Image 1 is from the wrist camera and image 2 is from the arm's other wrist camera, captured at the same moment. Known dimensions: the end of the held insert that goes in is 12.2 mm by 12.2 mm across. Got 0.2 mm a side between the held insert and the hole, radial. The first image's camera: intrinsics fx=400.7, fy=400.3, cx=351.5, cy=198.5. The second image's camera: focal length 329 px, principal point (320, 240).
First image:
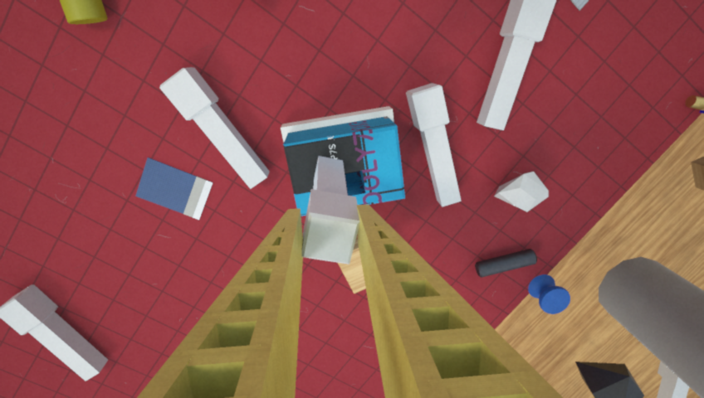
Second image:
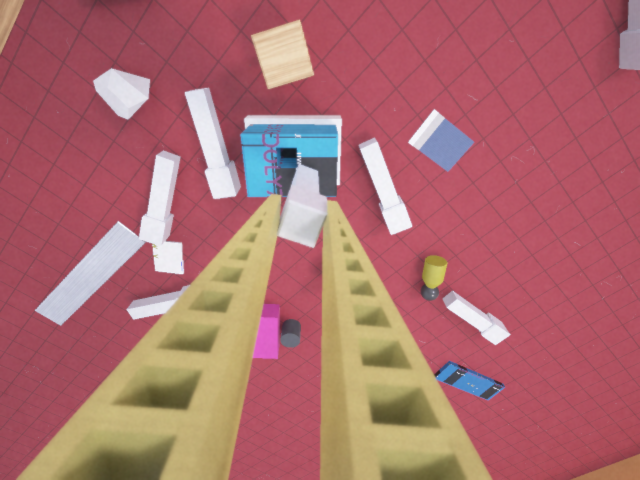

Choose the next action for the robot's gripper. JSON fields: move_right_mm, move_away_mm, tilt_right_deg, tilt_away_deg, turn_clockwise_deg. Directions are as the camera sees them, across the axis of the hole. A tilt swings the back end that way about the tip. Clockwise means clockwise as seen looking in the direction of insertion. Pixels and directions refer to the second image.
{"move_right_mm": -12.7, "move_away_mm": -8.0, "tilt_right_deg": 0, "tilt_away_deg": 3, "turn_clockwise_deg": -21}
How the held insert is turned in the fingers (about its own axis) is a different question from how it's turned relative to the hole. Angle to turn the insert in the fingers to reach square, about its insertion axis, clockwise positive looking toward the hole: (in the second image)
-14.1°
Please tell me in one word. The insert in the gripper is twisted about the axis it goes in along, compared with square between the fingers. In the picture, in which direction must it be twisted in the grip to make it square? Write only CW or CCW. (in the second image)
CCW
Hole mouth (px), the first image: (352, 183)
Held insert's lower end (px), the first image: (328, 169)
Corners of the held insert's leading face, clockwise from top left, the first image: (318, 155), (342, 160), (337, 183), (314, 178)
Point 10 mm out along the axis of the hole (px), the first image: (353, 190)
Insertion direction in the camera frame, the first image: [-0.07, -0.34, 0.94]
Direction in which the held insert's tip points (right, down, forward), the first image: [-0.06, -0.40, 0.92]
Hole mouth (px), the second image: (287, 158)
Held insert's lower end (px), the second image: (304, 176)
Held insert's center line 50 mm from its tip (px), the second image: (303, 206)
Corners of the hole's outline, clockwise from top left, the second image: (276, 147), (297, 147), (297, 168), (277, 168)
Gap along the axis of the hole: 3.2 mm
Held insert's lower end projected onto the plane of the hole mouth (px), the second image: (305, 175)
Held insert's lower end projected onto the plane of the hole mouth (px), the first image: (328, 167)
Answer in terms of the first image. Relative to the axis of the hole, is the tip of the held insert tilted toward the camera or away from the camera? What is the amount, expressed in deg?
Toward, 3.1 degrees
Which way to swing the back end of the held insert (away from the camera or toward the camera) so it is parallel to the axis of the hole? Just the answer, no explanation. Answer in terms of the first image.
Toward
